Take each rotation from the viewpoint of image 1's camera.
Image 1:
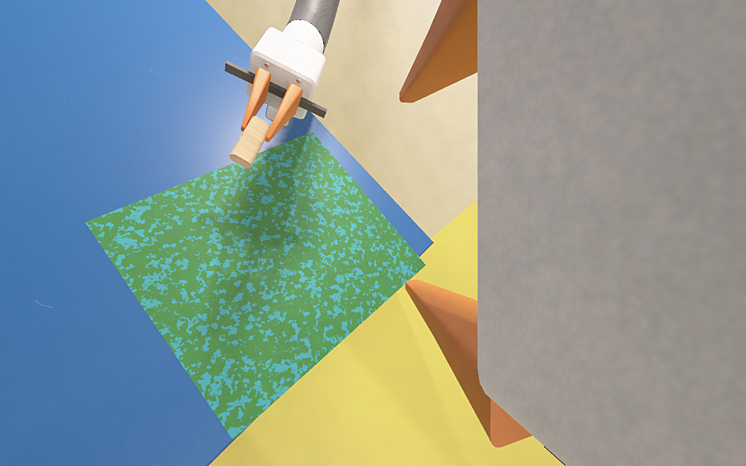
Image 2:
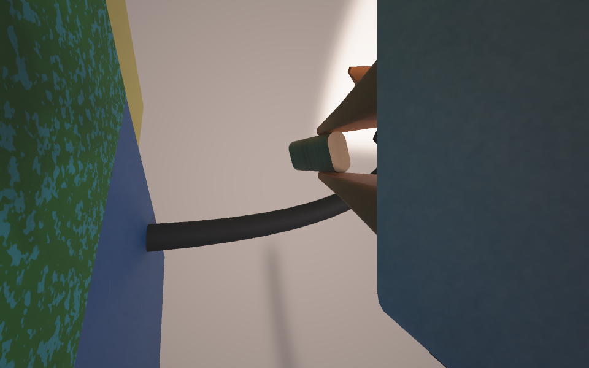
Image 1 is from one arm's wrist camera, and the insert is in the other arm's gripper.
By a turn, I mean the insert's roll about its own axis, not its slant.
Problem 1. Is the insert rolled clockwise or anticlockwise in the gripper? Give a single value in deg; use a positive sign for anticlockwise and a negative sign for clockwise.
-13
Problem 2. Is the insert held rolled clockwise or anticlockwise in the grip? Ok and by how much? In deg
clockwise, 13°
